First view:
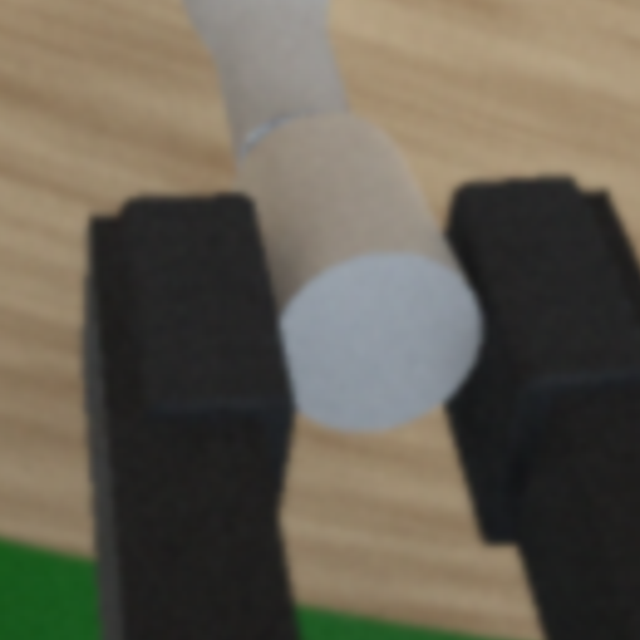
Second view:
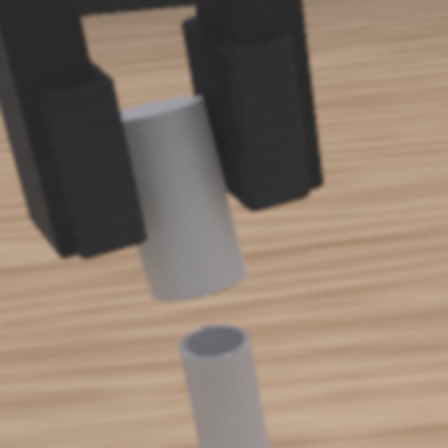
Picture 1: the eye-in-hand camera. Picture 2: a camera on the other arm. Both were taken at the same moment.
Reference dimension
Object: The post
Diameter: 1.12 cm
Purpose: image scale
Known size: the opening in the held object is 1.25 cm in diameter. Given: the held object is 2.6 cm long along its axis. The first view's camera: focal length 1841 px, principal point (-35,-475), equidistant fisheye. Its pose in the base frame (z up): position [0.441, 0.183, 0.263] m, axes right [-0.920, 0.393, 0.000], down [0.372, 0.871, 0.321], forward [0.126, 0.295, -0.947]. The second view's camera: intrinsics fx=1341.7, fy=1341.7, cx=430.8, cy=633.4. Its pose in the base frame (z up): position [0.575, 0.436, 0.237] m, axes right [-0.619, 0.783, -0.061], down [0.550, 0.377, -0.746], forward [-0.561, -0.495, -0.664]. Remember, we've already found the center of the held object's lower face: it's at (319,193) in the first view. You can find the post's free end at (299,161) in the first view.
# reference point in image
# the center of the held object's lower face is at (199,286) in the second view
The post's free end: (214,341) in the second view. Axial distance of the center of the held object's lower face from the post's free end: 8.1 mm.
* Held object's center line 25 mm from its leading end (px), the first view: (374,338)
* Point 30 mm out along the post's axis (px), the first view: (357,399)
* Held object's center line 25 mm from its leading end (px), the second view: (152,116)
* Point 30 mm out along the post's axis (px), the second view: (178,151)
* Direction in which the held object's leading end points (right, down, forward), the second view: [0.19, 0.85, 0.49]
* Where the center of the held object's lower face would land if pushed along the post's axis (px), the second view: (208,333)
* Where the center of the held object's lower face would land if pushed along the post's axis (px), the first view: (305,136)
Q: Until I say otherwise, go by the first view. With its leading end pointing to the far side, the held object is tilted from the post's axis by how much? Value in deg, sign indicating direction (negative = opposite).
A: 14
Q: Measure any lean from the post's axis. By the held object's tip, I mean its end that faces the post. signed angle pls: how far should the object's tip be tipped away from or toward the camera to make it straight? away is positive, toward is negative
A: -14°
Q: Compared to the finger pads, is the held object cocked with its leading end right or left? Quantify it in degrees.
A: Right, 1°
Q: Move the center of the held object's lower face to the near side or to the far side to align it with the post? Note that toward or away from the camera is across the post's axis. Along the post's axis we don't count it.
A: Far side
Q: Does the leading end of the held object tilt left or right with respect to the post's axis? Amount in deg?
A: Left, 3°
